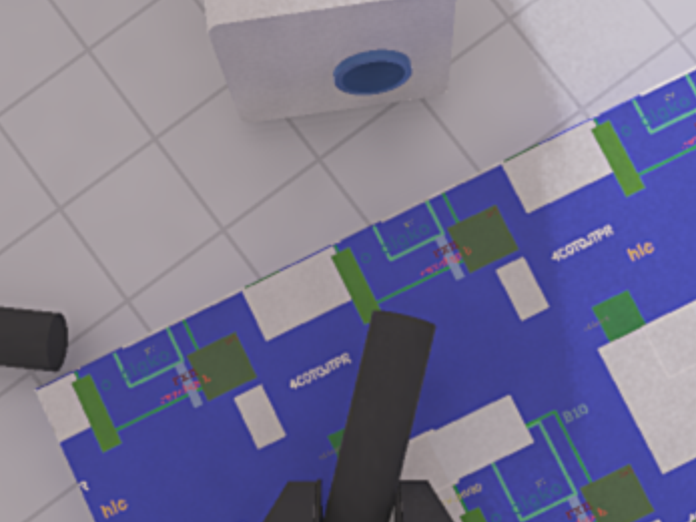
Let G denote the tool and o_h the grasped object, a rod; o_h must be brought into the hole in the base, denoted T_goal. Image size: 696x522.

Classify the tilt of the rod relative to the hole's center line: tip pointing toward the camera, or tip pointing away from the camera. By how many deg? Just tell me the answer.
Toward, 5.6°

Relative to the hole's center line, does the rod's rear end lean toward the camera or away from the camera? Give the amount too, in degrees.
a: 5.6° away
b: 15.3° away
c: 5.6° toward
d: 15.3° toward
a

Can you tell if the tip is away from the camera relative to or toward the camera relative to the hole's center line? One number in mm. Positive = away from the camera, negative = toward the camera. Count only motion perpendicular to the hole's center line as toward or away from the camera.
-5.5

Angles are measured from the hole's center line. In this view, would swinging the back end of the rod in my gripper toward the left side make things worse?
Yes

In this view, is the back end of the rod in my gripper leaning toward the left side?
Yes

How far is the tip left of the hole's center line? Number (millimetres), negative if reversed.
0.2
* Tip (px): (404, 318)
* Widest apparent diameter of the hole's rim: 64 px
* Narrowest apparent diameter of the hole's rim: 29 px
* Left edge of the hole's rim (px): (341, 82)
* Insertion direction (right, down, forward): [-0.13, -0.99, 0.10]
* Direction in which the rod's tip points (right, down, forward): [0.23, -0.97, -0.02]
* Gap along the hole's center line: 45.1 mm
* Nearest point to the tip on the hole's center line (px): (406, 325)
